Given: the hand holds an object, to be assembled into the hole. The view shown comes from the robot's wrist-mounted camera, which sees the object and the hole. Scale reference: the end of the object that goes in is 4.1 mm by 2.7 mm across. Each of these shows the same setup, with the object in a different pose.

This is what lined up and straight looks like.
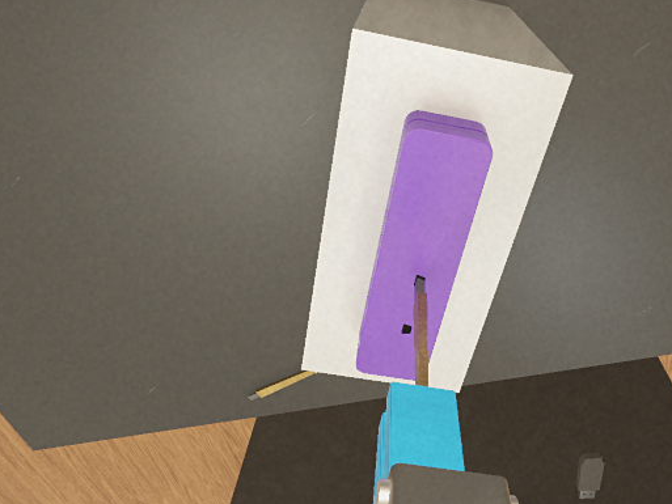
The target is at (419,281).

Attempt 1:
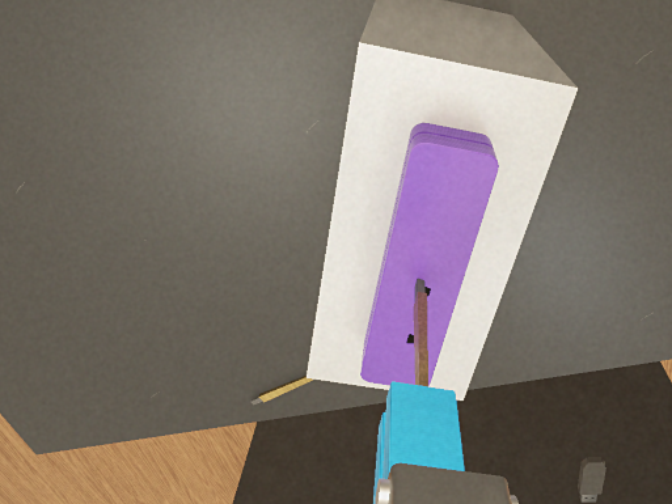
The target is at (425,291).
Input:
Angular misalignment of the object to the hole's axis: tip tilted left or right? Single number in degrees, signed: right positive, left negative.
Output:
0

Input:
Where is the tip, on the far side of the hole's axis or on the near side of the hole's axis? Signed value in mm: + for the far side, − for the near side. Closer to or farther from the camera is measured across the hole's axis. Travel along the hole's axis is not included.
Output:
-3.6

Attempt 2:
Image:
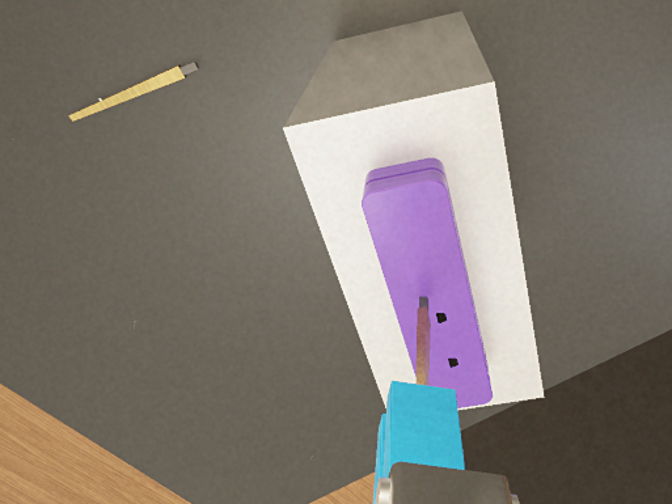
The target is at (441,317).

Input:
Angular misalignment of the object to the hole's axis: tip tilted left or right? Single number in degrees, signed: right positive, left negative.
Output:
+2

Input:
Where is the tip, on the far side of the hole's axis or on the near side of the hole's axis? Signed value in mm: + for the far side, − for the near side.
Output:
-7.6

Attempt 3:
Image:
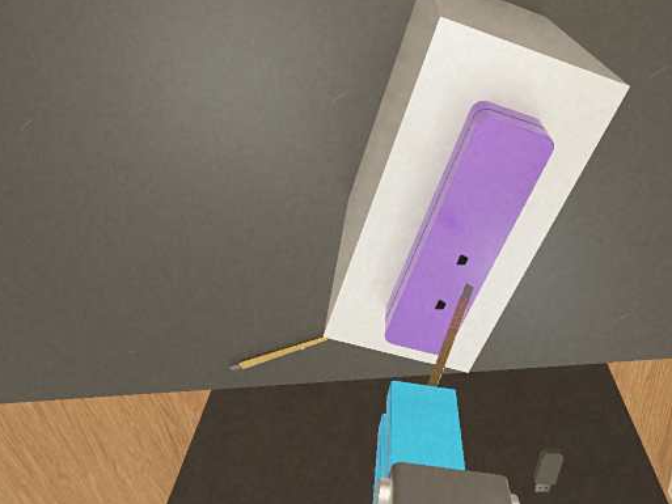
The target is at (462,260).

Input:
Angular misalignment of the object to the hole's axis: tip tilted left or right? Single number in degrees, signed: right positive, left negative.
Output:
+19

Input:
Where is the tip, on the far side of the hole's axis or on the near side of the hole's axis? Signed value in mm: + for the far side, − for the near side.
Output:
-0.9

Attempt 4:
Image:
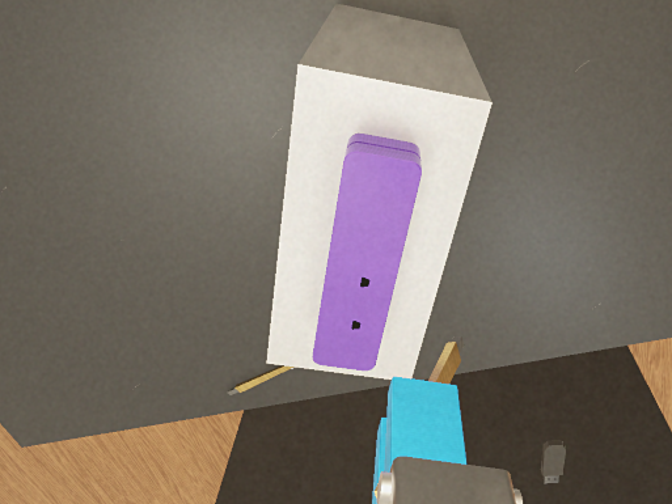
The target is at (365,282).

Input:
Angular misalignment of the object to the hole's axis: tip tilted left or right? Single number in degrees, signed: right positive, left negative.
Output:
+17

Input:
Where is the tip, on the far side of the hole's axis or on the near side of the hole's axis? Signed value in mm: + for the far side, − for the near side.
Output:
+5.1

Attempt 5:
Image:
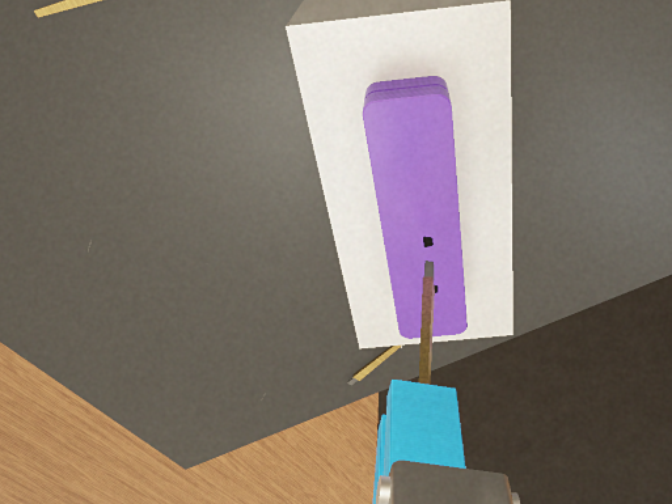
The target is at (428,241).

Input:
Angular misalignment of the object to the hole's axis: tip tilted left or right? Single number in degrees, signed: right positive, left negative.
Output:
+5

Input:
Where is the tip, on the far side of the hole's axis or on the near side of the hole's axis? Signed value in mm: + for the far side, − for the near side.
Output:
0.0

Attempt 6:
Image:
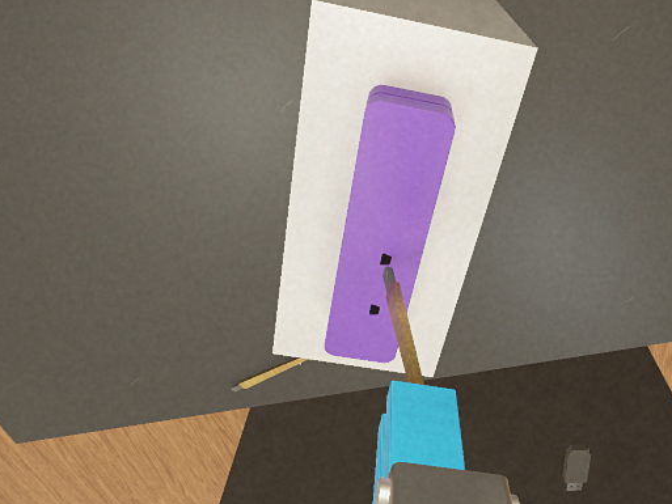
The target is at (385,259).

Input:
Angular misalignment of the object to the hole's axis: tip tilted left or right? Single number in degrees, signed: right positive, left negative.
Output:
-12

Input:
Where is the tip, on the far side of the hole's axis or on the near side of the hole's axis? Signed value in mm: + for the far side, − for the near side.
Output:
+1.8

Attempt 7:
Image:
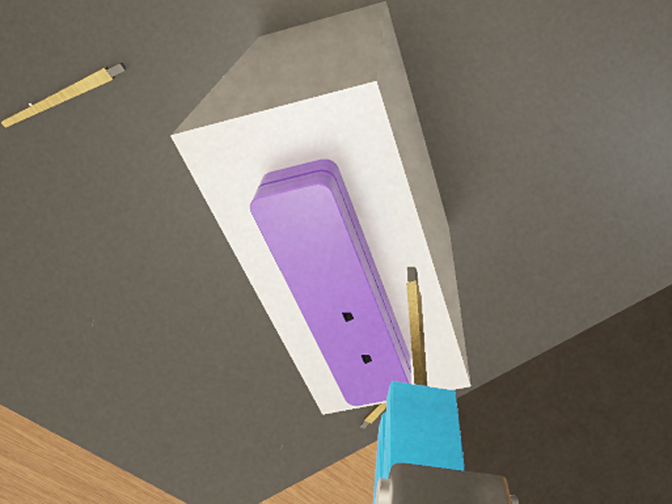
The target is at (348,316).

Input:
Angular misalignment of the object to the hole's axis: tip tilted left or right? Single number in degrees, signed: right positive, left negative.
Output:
-2

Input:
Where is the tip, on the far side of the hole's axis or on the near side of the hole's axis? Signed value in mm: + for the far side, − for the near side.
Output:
-20.9
